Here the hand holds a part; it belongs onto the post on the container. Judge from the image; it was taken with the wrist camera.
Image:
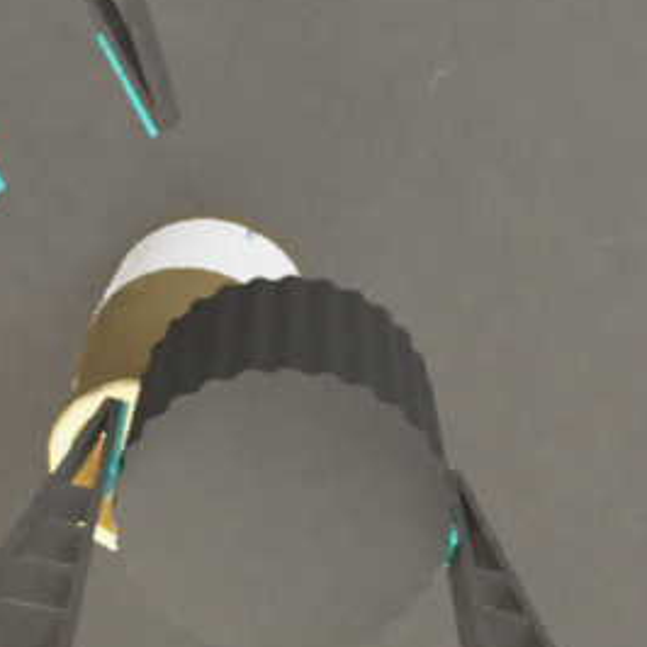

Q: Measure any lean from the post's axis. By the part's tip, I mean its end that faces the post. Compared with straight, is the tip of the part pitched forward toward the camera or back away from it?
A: The tip is pitched back away from the camera.
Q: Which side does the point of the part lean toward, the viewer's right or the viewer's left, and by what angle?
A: The viewer's left, 4°
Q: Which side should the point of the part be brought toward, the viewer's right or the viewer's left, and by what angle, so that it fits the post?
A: The viewer's right, 4°
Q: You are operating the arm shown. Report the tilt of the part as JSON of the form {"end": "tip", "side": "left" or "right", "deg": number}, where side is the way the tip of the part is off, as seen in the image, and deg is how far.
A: {"end": "tip", "side": "left", "deg": 4}
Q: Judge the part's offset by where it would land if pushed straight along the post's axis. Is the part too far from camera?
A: No
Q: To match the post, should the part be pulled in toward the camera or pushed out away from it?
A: Pushed out
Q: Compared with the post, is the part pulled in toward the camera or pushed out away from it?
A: Pulled in
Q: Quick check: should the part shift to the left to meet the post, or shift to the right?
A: It should shift to the left.
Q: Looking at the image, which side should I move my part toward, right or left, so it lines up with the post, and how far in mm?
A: Left, 17.4 mm
